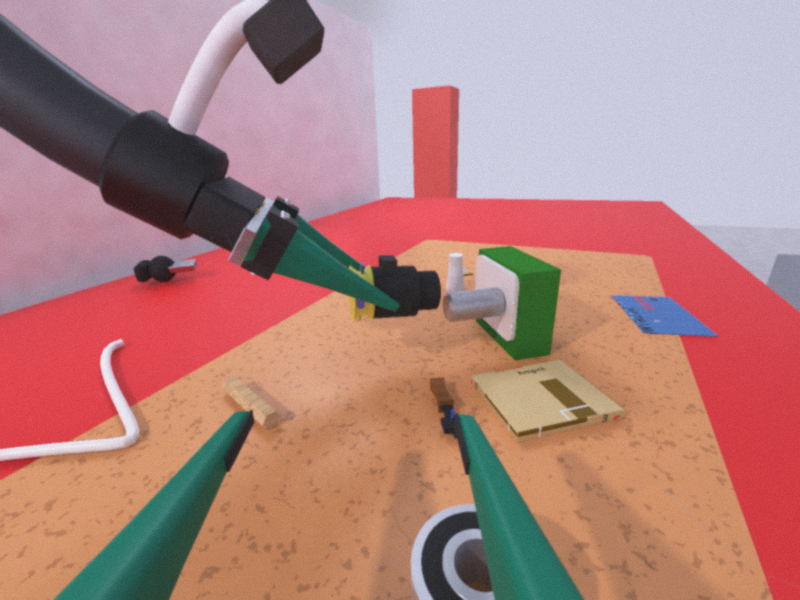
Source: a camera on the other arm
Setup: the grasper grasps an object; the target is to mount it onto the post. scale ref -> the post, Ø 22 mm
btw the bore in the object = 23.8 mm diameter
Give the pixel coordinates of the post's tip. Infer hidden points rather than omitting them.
[446, 307]
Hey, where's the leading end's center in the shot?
[434, 290]
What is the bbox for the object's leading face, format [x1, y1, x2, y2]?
[428, 270, 441, 309]
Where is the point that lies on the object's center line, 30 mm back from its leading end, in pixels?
[395, 291]
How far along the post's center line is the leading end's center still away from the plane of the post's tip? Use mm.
7.0 mm
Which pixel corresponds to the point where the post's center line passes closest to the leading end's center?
[437, 308]
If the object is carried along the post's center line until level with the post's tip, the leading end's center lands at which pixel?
[443, 288]
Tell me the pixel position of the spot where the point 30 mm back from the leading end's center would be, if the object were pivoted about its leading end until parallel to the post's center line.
[395, 294]
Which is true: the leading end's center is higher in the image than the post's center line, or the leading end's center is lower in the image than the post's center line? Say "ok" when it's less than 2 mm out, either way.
Higher
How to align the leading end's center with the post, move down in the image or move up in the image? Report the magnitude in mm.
Down, 14.1 mm
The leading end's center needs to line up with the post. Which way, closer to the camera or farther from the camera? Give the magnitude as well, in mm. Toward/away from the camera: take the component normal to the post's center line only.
Unclear from this view: probably between 3.0 mm closer and 7.0 mm farther. A closer look or another angle would help.
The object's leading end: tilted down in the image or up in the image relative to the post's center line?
Down
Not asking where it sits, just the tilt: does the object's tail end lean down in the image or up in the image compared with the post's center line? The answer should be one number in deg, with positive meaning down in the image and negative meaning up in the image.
-4
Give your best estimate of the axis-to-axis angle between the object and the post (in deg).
4°
